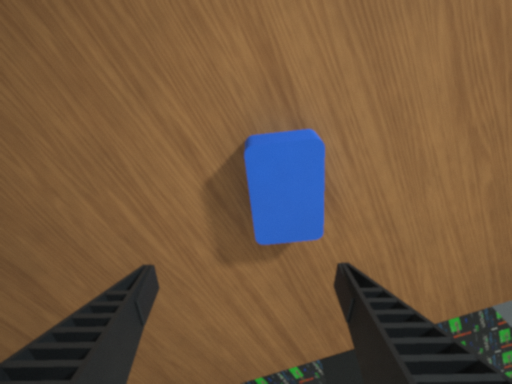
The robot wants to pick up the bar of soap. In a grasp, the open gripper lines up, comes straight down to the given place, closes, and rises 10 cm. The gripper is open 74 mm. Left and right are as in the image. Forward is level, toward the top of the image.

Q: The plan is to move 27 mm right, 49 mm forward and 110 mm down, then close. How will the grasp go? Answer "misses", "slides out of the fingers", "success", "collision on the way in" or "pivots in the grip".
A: misses

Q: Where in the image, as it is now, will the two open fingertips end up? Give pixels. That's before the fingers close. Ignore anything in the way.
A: (233, 105) and (339, 105)

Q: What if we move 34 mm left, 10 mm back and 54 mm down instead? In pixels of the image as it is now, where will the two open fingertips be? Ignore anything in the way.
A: (131, 222) and (252, 221)

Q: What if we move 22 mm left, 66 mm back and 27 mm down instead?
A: (153, 322) and (273, 320)

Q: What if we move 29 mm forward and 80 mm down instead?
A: (188, 146) and (306, 146)
